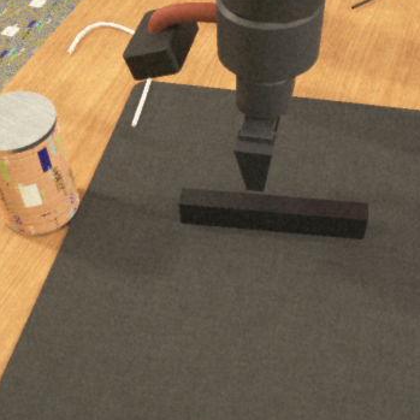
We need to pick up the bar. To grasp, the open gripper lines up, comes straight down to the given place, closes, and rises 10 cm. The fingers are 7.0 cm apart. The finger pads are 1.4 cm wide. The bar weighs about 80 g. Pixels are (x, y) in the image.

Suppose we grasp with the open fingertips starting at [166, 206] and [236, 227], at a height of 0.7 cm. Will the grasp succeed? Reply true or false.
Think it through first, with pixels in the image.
Way in: a finger hits the bar at [239, 209].
Answer: false
